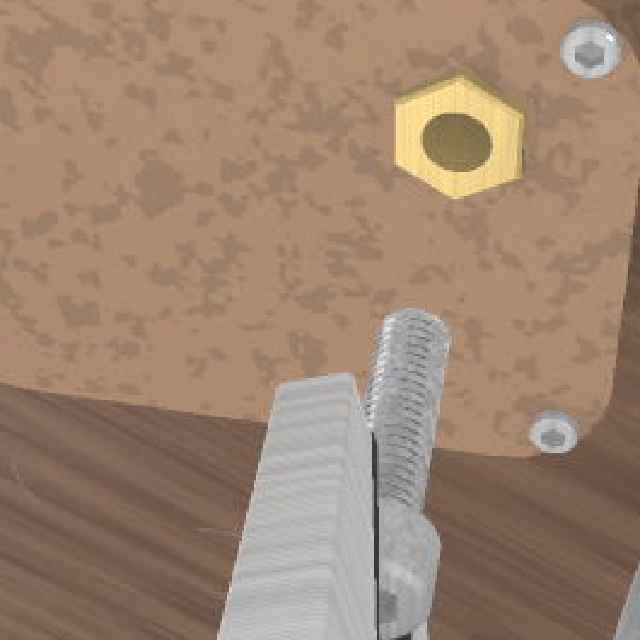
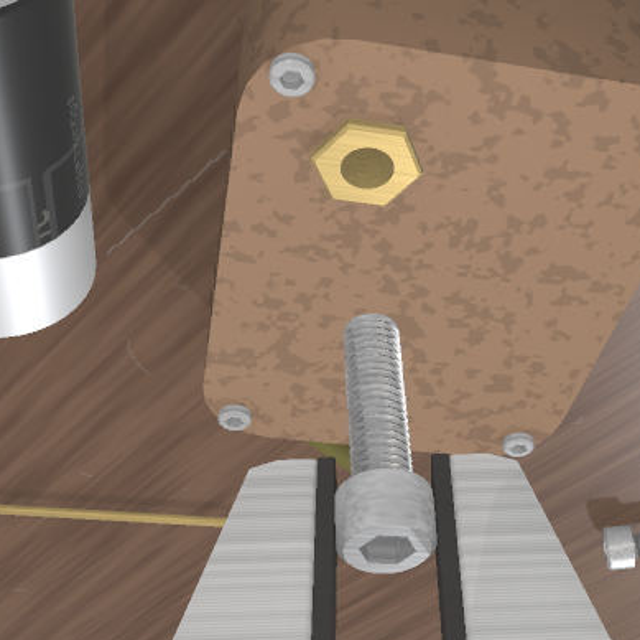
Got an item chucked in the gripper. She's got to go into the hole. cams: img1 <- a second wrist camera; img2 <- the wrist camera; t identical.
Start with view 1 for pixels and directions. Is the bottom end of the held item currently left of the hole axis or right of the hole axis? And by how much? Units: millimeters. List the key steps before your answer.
Tip at [414, 333], hole at [456, 142]
Gap along the axis ≈ 26.7 mm
Pushed straight in, it lands at [469, 141]
Its miss has a component of 11.8 px right
Scale that way ≈ 10.94 px/mm
Offset = 11.8 / 10.94 = 1.1 mm
=> 1.1 mm right
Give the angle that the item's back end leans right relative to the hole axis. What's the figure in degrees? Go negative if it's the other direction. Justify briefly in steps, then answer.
Tip at [414, 333]
10 mm back along its center line: [397, 423]
If it were straight, that would be at [390, 420]
The difference has a component of 8.2 px right
At about 13.21 px/mm, that's 8.2 / 13.21 = 0.6 mm
Its back end leans asin(0.6 / 10) = 3° that way, so its tip points left
=> 3
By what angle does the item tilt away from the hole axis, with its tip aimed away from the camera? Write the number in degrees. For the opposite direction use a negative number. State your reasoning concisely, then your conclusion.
If it were straight, the item would be seen about 43° from end-on
It's seen about 44° from end-on
Its back end leans 44 - 43 = 1° farther from the camera, so its tip points closer to the camera
=> -1
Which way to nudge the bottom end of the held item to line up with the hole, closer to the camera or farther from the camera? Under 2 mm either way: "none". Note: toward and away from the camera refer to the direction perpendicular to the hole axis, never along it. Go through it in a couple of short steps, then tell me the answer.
View 1: tip at [414, 333], hole at [456, 142]
View 2: tip at [371, 331], hole at [367, 168]
Let g be the gap along the axis, d the offset away from view 1's camera, and s the offset to the right in view 1
s ≈ 1.1 mm
In view 1 it looks 15.3 mm out along the axis: 0.59 g + 0.81 d = 15.3
In view 2 it looks 0.0 mm across the axis (right is positive): 0.92 d + 0.4 s = 0.0
Solving: g = 26.6 mm, d = -0.5 mm
=> none
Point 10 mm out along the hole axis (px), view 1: [437, 208]
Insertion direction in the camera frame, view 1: [0.19, -0.68, 0.71]
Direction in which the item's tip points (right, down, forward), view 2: [-0.07, -0.76, 0.64]
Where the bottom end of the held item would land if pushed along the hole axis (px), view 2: [366, 161]
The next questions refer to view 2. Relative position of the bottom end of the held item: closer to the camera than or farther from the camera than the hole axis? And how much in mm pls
1.2 mm closer
